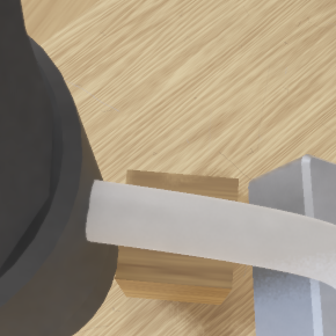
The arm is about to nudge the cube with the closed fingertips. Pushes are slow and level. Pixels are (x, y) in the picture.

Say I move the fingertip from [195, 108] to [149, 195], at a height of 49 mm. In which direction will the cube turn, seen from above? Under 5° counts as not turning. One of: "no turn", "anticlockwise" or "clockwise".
anticlockwise
